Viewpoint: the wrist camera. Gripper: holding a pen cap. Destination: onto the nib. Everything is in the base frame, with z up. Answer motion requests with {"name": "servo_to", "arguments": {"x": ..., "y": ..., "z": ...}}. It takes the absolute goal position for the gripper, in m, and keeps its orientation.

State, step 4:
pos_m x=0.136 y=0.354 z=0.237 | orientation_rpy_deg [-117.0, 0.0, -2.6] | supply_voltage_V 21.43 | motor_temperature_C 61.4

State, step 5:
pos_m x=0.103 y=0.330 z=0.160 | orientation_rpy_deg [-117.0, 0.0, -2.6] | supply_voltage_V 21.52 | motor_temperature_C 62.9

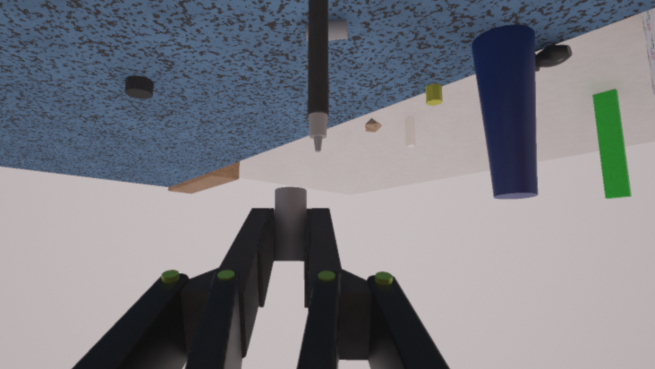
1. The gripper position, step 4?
x=0.136 y=0.354 z=0.237

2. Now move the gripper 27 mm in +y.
{"name": "servo_to", "arguments": {"x": 0.103, "y": 0.357, "z": 0.160}}
